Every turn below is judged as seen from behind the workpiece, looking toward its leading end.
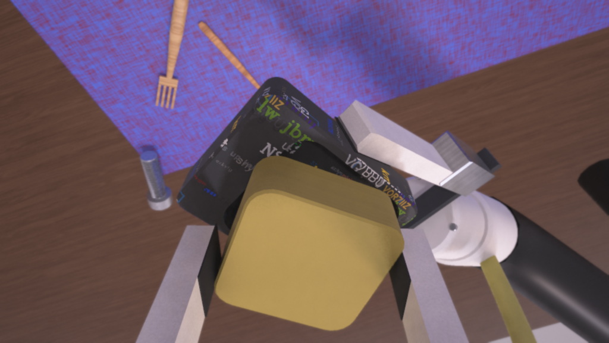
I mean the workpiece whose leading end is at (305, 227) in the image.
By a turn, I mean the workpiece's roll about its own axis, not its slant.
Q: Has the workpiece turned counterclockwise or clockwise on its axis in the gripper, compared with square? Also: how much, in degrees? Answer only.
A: 21 degrees clockwise
